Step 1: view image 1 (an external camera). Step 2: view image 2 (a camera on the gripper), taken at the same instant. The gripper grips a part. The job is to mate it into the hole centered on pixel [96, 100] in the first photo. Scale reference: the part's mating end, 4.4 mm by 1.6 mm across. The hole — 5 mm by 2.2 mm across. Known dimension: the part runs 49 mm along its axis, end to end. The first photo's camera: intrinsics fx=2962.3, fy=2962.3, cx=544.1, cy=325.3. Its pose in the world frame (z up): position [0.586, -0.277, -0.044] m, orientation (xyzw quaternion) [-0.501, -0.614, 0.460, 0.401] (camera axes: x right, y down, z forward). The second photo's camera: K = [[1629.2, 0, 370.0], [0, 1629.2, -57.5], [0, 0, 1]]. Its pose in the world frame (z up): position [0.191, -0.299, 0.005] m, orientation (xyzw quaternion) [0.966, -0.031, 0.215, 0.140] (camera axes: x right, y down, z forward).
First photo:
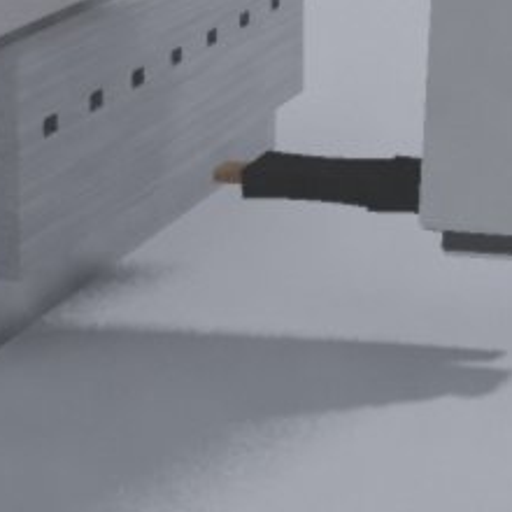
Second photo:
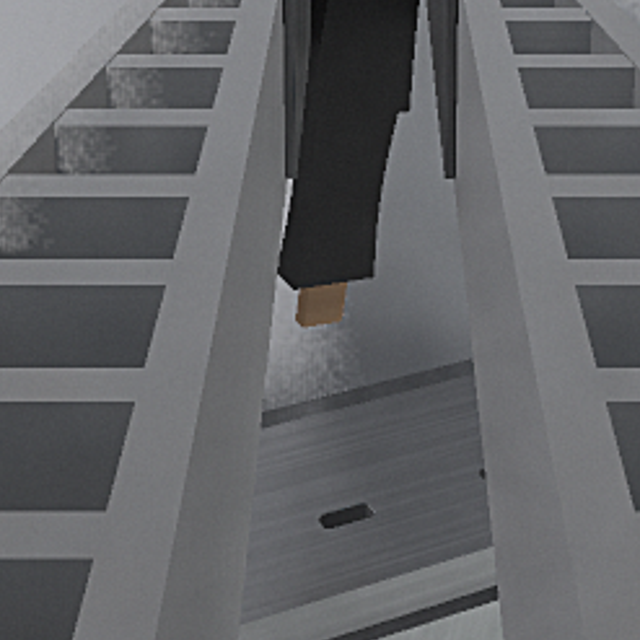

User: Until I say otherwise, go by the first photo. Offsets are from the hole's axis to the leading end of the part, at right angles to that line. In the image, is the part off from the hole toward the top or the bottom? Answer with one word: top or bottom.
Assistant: bottom
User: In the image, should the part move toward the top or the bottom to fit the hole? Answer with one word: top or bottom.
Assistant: top
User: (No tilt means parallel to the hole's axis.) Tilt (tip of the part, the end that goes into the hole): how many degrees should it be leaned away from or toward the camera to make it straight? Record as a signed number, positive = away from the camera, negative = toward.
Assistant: -8°
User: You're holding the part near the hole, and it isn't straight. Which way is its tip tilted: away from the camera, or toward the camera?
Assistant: away
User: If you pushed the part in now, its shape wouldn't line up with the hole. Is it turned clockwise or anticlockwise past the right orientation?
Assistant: It's turned anticlockwise past it.
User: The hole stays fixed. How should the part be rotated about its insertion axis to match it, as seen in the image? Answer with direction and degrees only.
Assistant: clockwise 6 degrees
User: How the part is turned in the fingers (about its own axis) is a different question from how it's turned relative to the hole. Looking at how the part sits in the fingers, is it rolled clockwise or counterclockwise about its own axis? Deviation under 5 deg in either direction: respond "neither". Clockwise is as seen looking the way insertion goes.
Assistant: counterclockwise
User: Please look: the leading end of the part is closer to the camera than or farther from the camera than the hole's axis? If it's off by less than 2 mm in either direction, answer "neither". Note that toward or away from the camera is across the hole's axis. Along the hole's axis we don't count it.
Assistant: neither
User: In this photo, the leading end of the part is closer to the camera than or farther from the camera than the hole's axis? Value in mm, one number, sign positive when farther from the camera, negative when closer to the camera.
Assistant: 0.9
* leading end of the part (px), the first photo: (219, 171)
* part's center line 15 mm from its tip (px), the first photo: (334, 179)
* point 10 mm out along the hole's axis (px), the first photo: (175, 105)
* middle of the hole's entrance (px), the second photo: (346, 515)
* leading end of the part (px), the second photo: (318, 320)
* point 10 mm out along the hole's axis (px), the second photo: (345, 419)
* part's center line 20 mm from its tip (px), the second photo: (346, 120)
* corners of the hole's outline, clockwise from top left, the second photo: (316, 516), (365, 501), (376, 515), (325, 530)
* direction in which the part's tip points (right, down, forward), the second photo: [-0.13, 0.96, 0.25]
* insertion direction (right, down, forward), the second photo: [0.00, 0.96, 0.28]
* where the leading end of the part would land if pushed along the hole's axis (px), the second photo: (320, 468)
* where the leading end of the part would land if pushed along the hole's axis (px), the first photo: (95, 162)
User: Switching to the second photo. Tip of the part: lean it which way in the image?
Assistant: Right
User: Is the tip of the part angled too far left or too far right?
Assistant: Too far left
